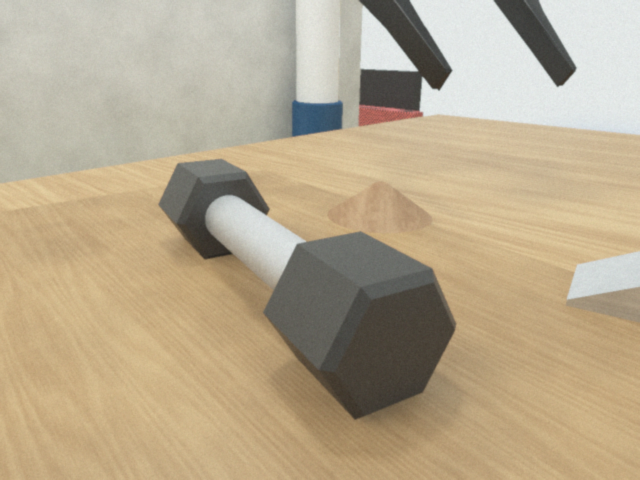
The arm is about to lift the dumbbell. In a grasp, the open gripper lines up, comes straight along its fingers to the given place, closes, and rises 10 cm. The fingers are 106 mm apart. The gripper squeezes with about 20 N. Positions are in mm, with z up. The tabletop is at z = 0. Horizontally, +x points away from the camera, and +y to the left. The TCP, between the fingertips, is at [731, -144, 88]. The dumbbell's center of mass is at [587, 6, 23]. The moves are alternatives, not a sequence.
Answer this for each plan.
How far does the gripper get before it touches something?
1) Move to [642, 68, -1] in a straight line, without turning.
About 136 mm
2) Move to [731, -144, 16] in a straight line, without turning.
All the way
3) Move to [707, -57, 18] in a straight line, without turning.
All the way
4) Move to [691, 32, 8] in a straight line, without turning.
About 143 mm
